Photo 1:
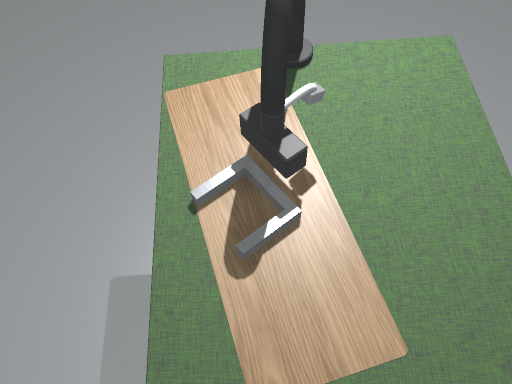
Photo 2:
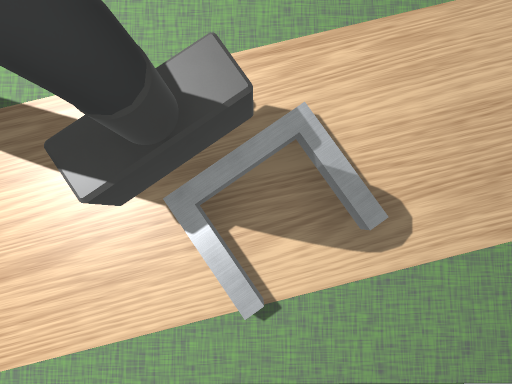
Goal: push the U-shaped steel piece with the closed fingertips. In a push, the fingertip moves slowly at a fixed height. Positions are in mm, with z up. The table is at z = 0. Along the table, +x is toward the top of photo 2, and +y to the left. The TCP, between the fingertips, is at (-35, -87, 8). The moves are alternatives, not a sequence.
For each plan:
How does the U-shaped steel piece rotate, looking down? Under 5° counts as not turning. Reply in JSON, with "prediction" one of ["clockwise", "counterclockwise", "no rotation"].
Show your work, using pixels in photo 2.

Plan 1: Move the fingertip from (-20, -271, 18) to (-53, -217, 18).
Center of mass: (264, 193)
Path: (372, 132) to (318, 165)
Looking along the push, its line passes 4 mm left of the center of mass.
That leaves almost no lever to turn it.
Answer: {"prediction": "no rotation"}

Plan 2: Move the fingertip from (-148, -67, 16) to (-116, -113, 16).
Center of mass: (264, 193)
Path: (160, 265) to (209, 231)
The line of the push goes through the center of mass.
That leaves almost no lever to turn it.
Answer: {"prediction": "no rotation"}

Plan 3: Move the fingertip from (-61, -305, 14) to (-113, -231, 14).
Center of mass: (264, 193)
Path: (407, 174) to (332, 228)
Looking along the push, its line passes 65 mm left of the center of mass.
Pushing on the left turns it clockwise.
Answer: {"prediction": "clockwise"}

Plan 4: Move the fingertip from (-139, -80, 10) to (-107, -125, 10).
Center of mass: (264, 193)
Path: (175, 255) to (222, 222)
The line of the push goes through the center of mass.
That leaves almost no lever to turn it.
Answer: {"prediction": "no rotation"}

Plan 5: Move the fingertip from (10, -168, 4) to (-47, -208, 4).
Center of mass: (264, 193)
Path: (266, 106) to (305, 161)
Looking along the push, its line passes 53 mm left of the center of mass.
Pushing on the left turns it clockwise.
Answer: {"prediction": "clockwise"}
